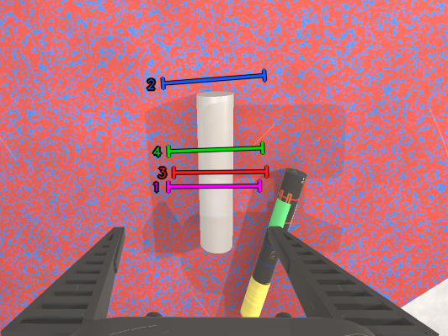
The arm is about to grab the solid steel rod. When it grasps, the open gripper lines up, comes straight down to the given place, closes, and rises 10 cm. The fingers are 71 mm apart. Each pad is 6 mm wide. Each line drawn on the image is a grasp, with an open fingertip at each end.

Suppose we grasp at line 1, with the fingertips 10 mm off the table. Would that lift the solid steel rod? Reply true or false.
true
